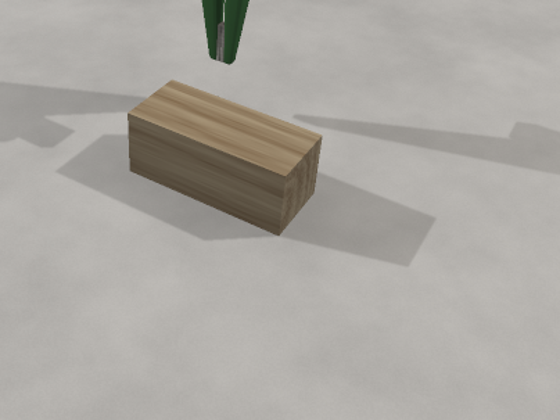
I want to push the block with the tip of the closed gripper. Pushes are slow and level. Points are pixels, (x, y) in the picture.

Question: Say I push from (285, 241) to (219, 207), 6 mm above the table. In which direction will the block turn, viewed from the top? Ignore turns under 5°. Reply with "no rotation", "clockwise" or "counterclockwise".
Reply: no rotation
